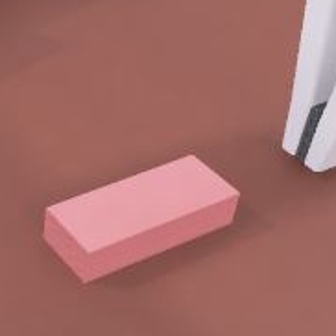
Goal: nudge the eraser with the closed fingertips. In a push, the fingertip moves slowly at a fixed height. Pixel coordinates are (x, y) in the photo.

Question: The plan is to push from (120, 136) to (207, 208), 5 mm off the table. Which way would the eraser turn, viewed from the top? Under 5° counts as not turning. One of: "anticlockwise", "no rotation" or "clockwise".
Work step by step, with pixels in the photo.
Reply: In the photo, it goes mostly right.
The center of mass is at (141, 215).
The push's line passes above the center of mass.
Pushing right, above the center of mass, turns it clockwise.
Answer: clockwise
